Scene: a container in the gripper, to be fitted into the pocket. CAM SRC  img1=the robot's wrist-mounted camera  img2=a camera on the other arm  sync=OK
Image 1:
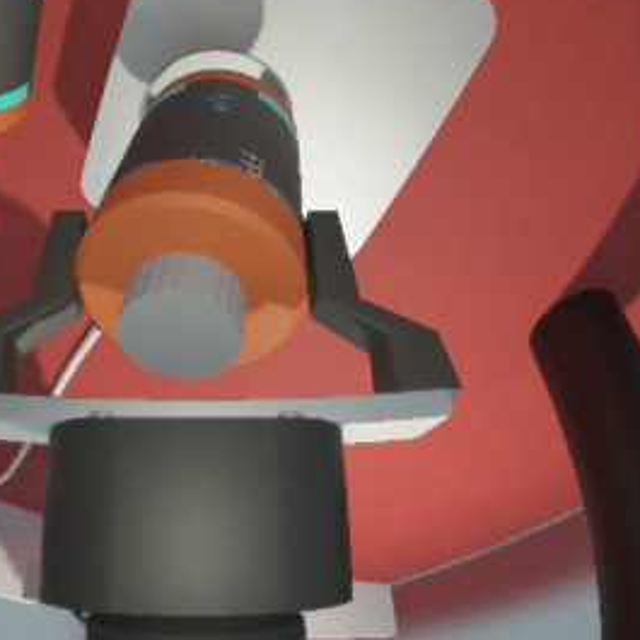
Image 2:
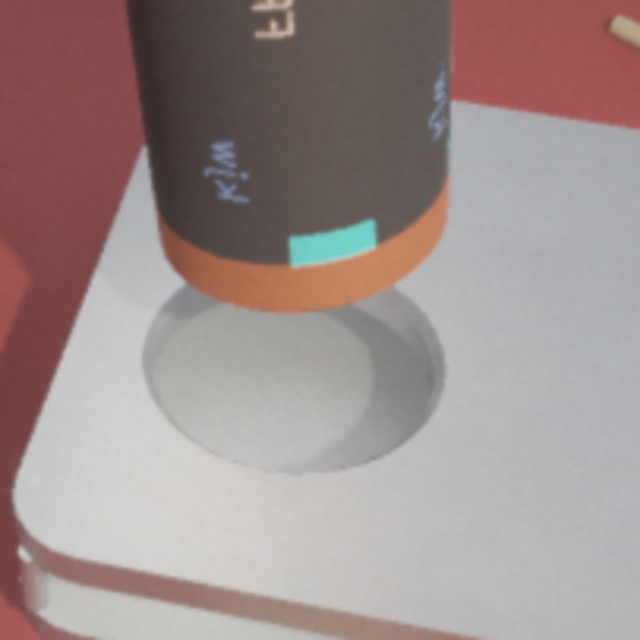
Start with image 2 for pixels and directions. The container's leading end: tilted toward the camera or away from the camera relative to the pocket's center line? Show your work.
If it were straight, the container would be seen about 50° from end-on
It's seen about 54° from end-on
Its back end leans 54 - 50 = 4° away from the camera, so its leading end points toward the camera
Final answer: toward
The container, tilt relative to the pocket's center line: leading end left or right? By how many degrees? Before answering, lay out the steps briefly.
Leading end at (302, 226)
30 mm back along its center line: (293, 75)
If it were straight, that would be at (319, 81)
The difference has a component of 26.6 px left
At about 6.05 px/mm, that's 26.6 / 6.05 = 4.4 mm
Its back end leans asin(4.4 / 30) = 8° that way, so its leading end points right
Final answer: 8° right
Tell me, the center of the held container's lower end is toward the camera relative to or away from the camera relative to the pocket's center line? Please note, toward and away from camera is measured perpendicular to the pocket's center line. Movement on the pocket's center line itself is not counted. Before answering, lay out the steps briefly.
Image 2: leading end at (302, 226), pocket at (293, 359)
Image 1: leading end at (219, 140), pocket at (216, 119)
Let g be the gap along the axis, d the offset away from image 2's camera, and s the offset to the right in image 2
s ≈ -1.2 mm
In image 2 it looks 23.3 mm out along the axis: 0.72 g + 0.7 d = 23.3
In image 1 it looks 7.0 mm out along the axis: 0.49 g - 0.84 d + 0.25 s = 7.0
Solving: g = 26.0 mm, d = 6.5 mm
Final answer: away
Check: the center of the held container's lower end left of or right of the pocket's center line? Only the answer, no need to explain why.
left
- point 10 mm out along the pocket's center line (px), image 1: (217, 133)
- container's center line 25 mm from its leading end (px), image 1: (211, 178)
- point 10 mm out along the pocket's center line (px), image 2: (298, 320)
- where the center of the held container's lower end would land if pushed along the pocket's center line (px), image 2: (290, 334)
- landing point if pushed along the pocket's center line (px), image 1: (217, 104)
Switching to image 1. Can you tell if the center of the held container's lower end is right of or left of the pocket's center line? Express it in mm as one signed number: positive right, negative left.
0.8
